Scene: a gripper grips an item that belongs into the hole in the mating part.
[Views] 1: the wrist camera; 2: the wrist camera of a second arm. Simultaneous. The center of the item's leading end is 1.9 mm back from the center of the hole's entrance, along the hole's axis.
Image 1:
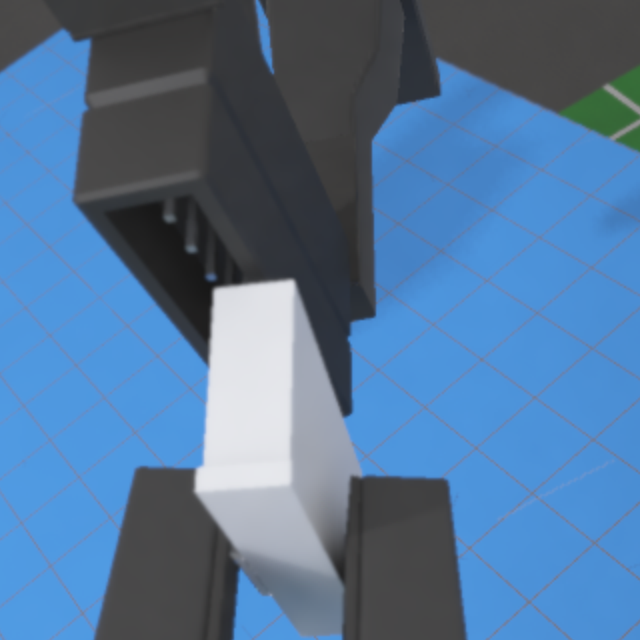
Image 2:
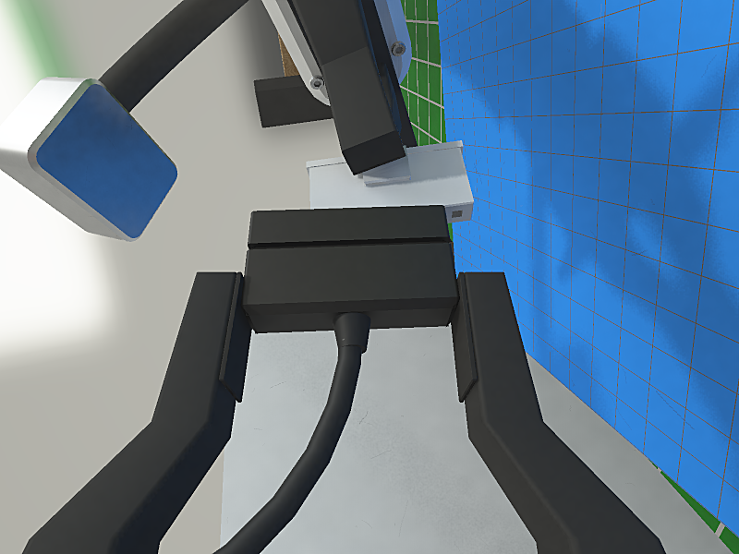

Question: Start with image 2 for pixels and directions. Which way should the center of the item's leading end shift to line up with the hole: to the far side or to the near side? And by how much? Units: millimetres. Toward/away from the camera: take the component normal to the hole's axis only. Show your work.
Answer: Image 2: leading end at [392, 222], hole at [349, 222]
Image 1: leading end at [300, 392], hole at [237, 329]
Let g be the gap along the axis, d the offset away from image 2's camera, and s the offset to the right in image 2
s ≈ 9.8 mm
In image 2 it looks -0.1 mm out along the axis: 0.79 g - 0.61 d + 0.04 s = -0.1
In image 1 it looks 6.3 mm across the axis (right is positive): 0.94 d + 0.34 s = 6.3
Solving: g = 1.8 mm, d = 3.2 mm
Answer: near side, 3.2 mm
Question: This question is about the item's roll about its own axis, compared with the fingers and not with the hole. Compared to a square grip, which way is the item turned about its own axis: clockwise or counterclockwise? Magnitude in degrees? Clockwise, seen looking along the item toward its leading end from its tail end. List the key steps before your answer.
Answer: Across its leading end, its midline runs from [313, 232] to [472, 212]
Square in the fingers, that would run from [318, 241] to [472, 201]
So it's rolled about 12° counterclockwise
Answer: counterclockwise, 12°
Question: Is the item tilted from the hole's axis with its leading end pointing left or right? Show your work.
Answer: Leading end at [392, 222]
10 mm back along its center line: [388, 189]
If it were straight, that would be at [389, 189]
The difference has a component of 1.6 px left
At about 4.18 px/mm, that's 1.6 / 4.18 = 0.4 mm
Its tail end leans asin(0.4 / 10) = 2° that way, so its leading end points right
Answer: right
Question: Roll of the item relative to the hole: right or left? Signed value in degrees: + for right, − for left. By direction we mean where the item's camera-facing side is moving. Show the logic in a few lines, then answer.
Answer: Across its leading end, its midline runs from [313, 232] to [472, 212]
Matched to the hole, that would run from [312, 227] to [471, 217]
So it's rolled about 6° left
Answer: -6
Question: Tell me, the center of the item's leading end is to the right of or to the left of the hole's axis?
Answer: right
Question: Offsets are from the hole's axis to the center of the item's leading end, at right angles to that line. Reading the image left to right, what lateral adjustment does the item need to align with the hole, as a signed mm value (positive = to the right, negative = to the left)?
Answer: -9.8 mm
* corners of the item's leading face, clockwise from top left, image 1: [214, 286], [293, 277], [361, 469], [304, 474]
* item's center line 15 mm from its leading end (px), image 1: [297, 533]
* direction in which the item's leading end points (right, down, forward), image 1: [-0.01, -0.90, 0.43]
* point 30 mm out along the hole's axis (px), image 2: [346, 129]
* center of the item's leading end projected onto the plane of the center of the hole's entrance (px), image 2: [393, 229]
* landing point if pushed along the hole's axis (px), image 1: [300, 375]
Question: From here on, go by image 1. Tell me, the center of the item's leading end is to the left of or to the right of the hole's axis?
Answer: right
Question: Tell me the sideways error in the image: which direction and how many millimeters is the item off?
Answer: Right, 6.0 mm
